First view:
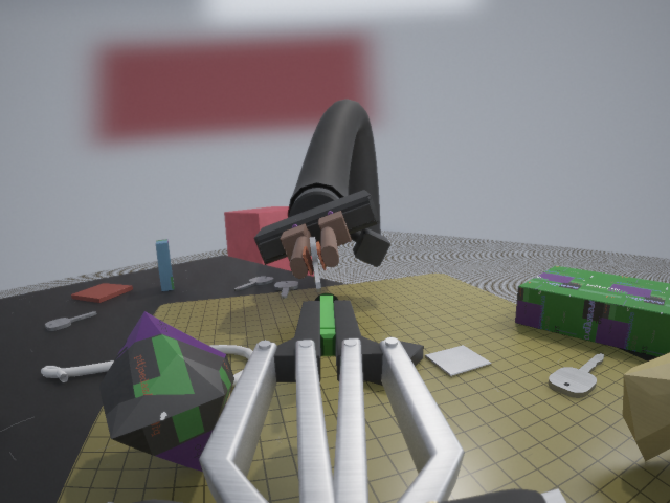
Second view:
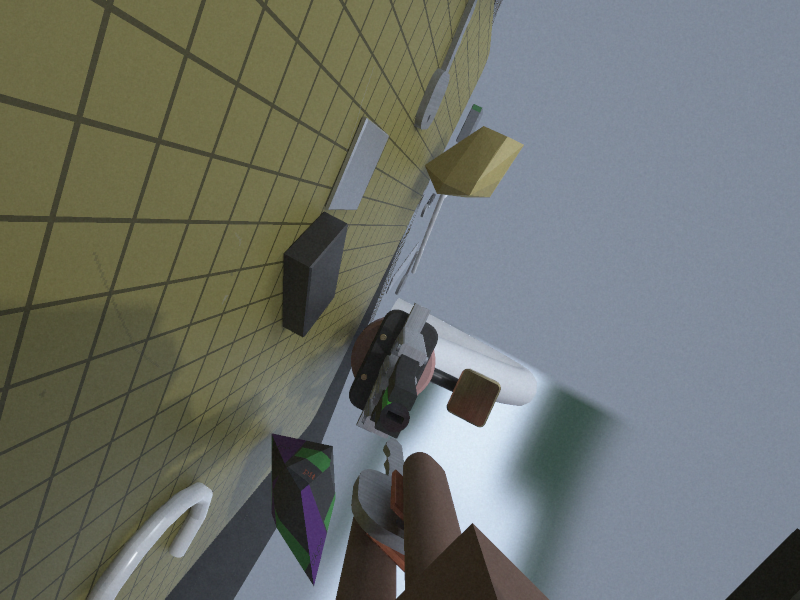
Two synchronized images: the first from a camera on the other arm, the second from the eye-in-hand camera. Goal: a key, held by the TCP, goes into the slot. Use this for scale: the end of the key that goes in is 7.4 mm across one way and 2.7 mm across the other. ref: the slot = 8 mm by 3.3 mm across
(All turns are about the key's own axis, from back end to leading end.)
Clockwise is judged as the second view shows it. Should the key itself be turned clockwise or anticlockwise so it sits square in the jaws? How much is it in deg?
14° clockwise
